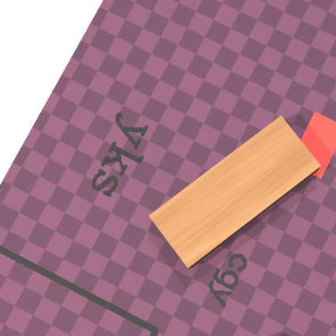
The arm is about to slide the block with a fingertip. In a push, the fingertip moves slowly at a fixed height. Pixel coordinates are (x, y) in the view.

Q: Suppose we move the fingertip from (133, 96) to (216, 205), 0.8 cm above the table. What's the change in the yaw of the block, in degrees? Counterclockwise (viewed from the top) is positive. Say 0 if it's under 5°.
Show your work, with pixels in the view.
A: In the view, it goes mostly down.
The center of mass is at (235, 192).
The push's line passes left of the center of mass.
Pushing down, left of the center of mass, turns it counterclockwise.
Answer: 29
